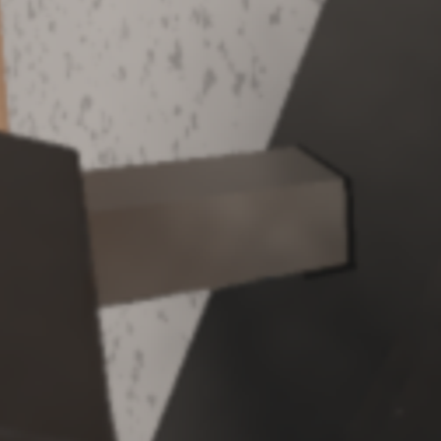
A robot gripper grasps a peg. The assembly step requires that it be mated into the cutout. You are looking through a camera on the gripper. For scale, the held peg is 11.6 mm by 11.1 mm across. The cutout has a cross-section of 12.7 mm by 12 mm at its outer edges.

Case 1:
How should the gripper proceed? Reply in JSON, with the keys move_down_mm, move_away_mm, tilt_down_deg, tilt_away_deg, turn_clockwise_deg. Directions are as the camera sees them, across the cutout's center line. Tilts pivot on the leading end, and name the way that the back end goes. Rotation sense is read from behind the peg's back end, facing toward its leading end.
{"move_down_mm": 0.3, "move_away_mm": -0.2, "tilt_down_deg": 0, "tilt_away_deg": 0, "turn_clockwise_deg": 0}
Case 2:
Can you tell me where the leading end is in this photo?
[312, 212]
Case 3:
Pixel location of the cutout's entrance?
[315, 214]
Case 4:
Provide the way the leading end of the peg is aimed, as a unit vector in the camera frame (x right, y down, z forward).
[0.88, -0.01, 0.47]
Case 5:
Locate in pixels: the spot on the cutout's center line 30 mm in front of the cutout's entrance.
[4, 263]
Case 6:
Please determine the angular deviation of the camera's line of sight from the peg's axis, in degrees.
53.6
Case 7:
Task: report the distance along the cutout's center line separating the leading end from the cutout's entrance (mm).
0
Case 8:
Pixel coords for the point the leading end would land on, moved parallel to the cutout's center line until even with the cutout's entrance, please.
[313, 211]
